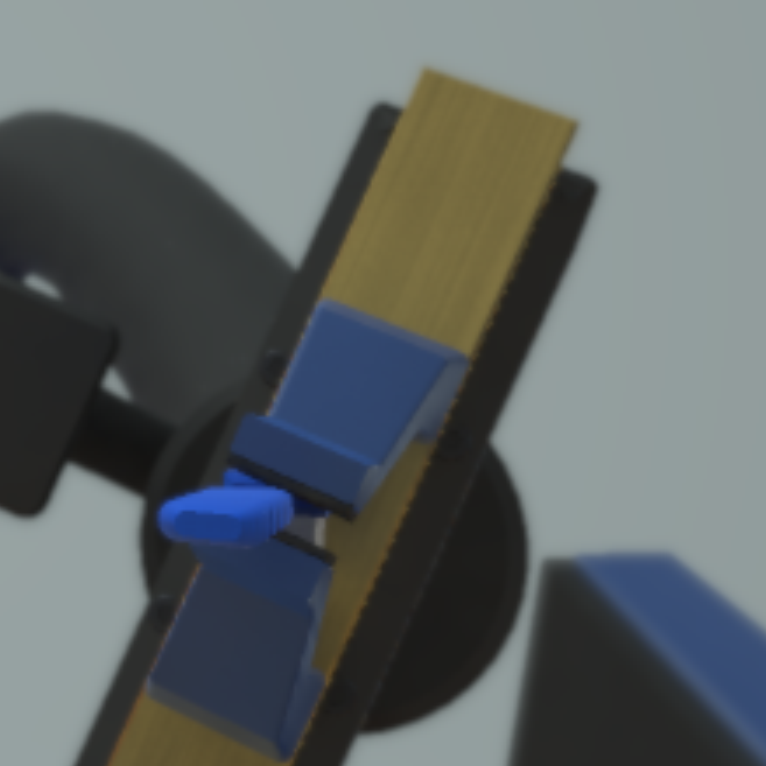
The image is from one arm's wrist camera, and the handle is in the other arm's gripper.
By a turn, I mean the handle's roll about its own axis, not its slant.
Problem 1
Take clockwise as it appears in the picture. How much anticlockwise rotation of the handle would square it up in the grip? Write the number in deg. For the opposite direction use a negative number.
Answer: -19

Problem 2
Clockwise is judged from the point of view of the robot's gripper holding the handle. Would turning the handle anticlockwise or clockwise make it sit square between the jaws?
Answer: Anticlockwise
